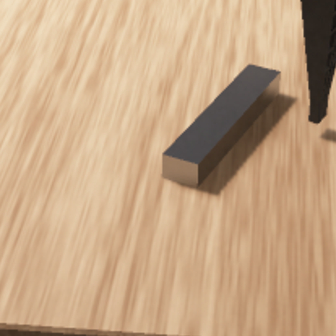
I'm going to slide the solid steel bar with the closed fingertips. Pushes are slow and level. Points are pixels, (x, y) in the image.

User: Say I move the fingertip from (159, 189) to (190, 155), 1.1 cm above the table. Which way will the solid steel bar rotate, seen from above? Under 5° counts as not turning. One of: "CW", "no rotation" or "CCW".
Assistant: no rotation
